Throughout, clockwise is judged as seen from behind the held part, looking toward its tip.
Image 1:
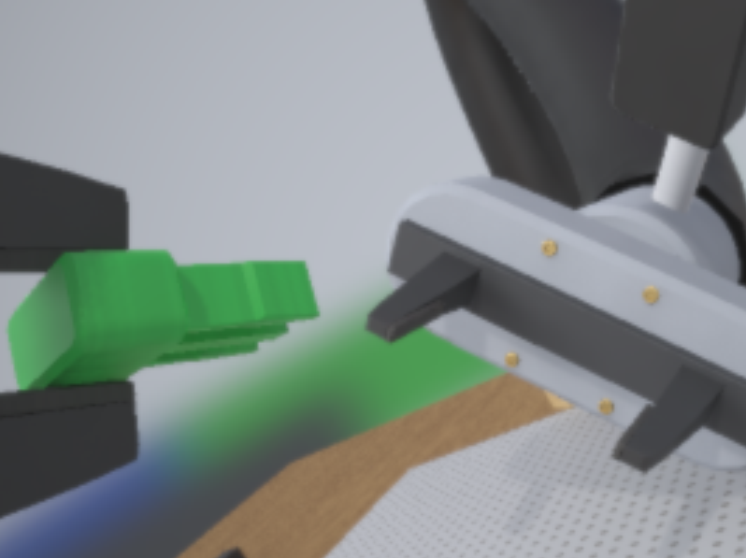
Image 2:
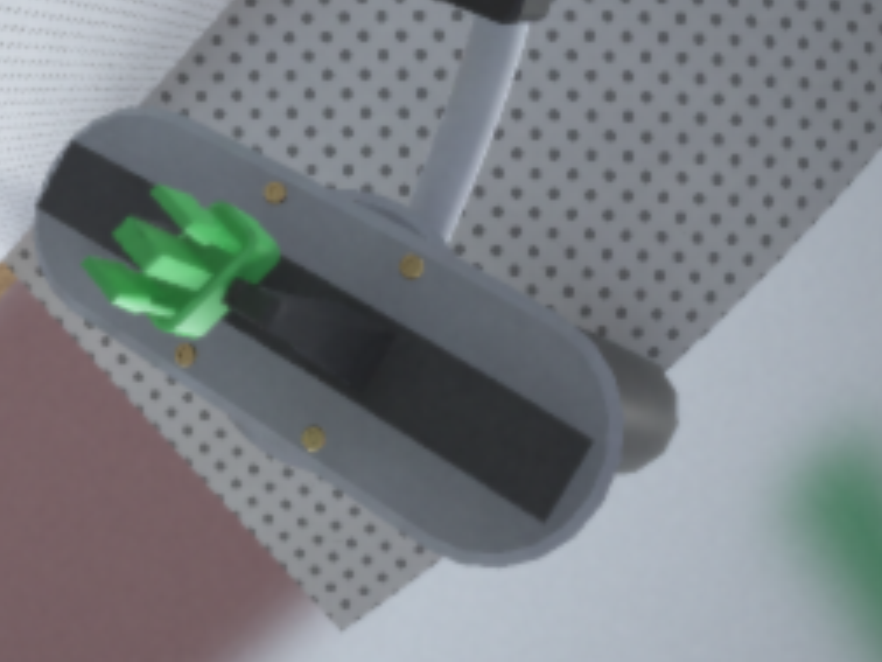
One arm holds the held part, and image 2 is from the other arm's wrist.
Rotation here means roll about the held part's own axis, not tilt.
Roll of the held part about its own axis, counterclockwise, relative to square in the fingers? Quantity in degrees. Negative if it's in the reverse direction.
18
